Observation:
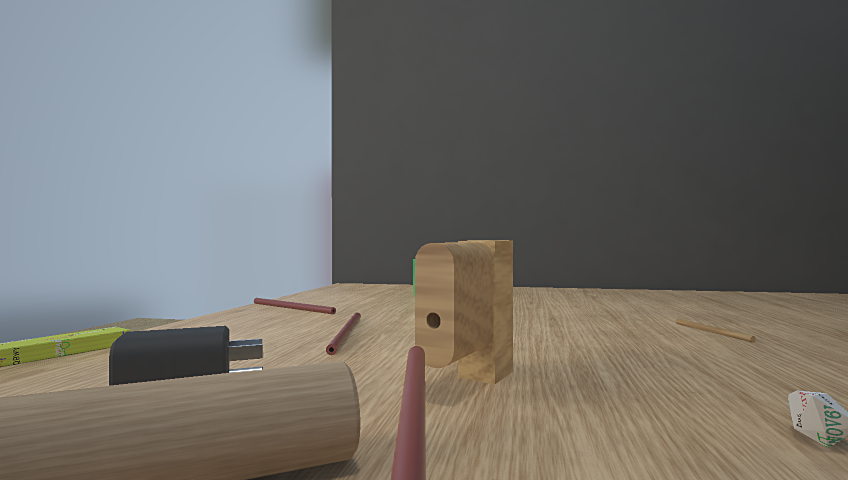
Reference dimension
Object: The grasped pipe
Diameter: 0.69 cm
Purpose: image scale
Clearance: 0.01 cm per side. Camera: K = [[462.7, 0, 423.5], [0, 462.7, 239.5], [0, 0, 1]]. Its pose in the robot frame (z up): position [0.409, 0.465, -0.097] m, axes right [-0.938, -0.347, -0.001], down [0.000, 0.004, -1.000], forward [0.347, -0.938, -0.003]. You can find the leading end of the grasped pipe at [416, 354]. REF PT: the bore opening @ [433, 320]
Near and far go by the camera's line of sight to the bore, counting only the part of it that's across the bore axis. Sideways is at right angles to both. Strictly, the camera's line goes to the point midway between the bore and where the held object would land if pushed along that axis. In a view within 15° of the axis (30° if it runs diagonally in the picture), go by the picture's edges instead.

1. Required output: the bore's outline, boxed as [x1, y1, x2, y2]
[426, 312, 440, 328]
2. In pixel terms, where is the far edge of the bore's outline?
[426, 323]
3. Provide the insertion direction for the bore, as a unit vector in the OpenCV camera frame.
[0.52, 0.00, 0.85]
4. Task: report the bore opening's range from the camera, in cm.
20.1 cm
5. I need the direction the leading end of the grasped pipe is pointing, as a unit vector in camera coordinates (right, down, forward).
[0.00, 0.00, 1.00]
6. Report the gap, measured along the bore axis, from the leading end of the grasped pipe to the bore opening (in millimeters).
12.8 mm
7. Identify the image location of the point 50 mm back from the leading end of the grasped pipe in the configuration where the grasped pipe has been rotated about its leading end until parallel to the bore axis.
[331, 388]
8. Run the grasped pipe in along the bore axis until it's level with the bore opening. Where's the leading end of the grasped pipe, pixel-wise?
[432, 347]
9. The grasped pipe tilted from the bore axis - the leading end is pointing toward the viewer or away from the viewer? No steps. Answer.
Away
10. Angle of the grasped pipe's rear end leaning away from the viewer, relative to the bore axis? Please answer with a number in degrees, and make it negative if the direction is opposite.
-29
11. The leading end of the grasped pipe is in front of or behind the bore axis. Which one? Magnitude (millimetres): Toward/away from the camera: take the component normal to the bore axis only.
Behind, 4.9 mm
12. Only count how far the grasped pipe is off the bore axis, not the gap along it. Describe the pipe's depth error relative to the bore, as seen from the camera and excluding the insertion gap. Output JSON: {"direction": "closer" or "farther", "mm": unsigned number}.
{"direction": "farther", "mm": 4.9}
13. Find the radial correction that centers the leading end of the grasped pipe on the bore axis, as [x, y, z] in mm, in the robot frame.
[-0.5, 0.1, 11.7]
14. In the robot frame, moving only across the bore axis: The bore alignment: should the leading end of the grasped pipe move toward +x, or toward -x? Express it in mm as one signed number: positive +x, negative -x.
-0.5
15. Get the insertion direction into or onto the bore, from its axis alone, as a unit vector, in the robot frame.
[-0.19, -0.98, 0.00]
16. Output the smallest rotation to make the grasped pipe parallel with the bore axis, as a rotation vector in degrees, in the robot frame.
[0, 0, -31]
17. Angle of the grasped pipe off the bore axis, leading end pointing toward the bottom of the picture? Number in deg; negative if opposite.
-11
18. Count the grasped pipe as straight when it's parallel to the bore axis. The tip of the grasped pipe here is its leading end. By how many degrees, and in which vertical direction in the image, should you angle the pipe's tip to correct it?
11° down
